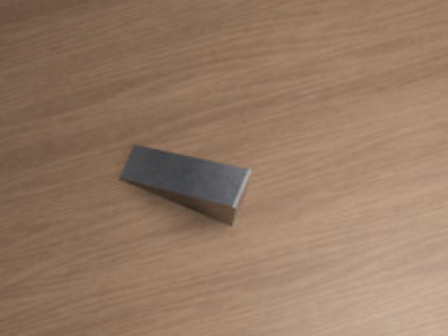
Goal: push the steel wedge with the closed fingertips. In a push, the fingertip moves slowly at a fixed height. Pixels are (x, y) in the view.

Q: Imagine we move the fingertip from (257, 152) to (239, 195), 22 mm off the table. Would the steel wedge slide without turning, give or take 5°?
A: No.
